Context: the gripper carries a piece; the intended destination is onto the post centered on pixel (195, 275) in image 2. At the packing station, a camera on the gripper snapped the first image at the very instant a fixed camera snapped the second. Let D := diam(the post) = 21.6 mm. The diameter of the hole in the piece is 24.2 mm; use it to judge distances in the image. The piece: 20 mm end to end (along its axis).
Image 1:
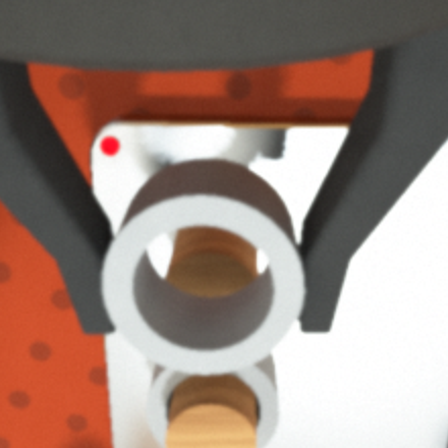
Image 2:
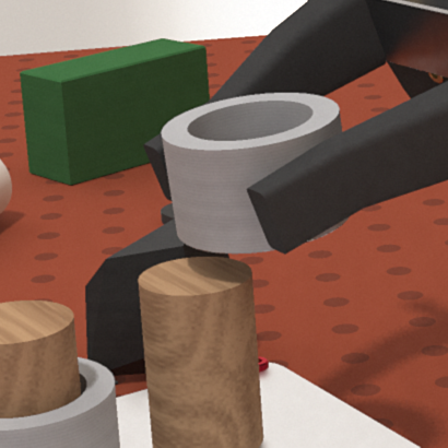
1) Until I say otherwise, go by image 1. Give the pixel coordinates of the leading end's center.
(208, 242)
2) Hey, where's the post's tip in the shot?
(210, 300)
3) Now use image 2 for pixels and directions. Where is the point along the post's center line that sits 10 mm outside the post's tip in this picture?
(191, 225)
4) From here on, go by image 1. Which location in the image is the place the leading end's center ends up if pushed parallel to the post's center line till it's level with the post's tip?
(210, 230)
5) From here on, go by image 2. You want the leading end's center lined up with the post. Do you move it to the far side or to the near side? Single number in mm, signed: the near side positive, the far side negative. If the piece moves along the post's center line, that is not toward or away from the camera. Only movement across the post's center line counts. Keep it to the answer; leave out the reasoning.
7.2
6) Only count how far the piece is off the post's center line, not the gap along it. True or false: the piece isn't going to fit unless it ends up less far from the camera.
True
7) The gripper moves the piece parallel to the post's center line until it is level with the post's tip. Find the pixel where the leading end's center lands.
(267, 257)
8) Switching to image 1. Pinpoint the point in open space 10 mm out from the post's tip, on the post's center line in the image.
(208, 320)
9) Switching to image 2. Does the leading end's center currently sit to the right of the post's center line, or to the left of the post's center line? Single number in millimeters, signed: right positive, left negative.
14.0
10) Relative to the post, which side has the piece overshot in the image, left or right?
Right
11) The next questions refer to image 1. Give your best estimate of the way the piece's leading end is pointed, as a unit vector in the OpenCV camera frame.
[0.00, -0.49, 0.87]
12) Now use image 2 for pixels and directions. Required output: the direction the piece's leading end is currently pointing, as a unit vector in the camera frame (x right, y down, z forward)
[0.13, 0.96, 0.25]
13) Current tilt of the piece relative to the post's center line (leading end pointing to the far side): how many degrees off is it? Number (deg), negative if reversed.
2.1
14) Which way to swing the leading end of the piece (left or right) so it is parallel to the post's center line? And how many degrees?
left, 4.1 degrees
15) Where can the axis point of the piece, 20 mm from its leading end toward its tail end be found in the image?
(250, 121)
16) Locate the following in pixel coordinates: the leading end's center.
(264, 220)
